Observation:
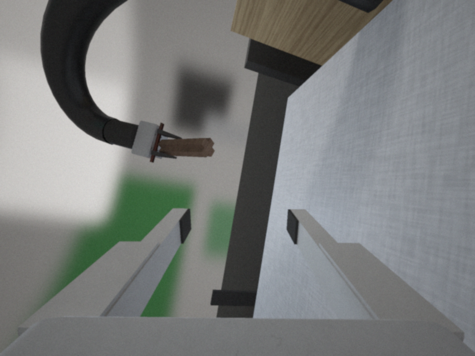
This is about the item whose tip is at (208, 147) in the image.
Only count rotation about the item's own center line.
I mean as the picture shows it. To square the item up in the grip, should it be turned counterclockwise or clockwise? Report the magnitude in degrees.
Counterclockwise, 24.4°
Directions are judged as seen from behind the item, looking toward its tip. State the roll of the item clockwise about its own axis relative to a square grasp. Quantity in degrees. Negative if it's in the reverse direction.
-24.4
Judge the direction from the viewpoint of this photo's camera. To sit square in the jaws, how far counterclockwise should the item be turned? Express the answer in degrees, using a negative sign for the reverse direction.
24.4
